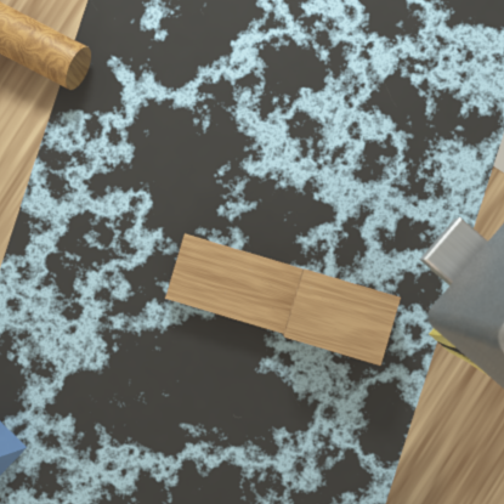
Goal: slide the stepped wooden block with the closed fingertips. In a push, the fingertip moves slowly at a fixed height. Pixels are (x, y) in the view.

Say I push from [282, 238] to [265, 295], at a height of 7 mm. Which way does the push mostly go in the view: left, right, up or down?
down

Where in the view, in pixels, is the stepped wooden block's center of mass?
[300, 303]

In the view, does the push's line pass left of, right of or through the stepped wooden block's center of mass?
Left of it

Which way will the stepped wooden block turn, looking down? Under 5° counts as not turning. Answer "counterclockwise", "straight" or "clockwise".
counterclockwise
